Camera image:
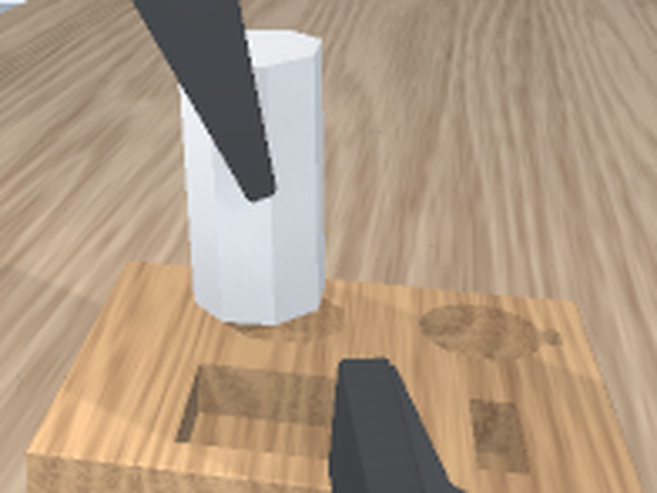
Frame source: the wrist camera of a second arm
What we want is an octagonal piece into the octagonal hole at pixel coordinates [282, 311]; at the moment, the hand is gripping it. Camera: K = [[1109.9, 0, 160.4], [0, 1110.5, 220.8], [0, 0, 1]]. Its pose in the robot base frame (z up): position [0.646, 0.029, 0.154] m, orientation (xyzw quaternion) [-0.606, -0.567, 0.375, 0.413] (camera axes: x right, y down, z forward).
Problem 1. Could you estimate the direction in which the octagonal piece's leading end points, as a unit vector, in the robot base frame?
[-0.02, 0.09, -1.00]
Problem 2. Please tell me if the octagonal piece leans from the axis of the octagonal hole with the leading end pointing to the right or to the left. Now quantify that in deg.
5° right
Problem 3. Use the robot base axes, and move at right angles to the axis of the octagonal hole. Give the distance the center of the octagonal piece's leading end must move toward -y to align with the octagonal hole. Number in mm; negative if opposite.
-9.2
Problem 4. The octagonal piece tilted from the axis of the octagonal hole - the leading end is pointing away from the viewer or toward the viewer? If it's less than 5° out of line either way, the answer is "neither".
neither
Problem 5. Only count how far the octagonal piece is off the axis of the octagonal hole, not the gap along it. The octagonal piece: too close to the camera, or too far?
Too close
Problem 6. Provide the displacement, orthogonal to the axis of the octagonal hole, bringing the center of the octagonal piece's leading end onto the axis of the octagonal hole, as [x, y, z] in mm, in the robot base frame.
[-19.4, 9.2, 0.0]
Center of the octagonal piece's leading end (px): (260, 293)
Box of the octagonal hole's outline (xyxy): [220, 284, 344, 341]
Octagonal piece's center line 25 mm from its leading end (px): (255, 186)
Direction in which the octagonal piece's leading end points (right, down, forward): [0.07, 0.91, 0.40]
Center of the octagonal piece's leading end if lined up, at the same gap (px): (285, 256)
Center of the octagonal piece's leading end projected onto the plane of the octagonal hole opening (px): (256, 352)
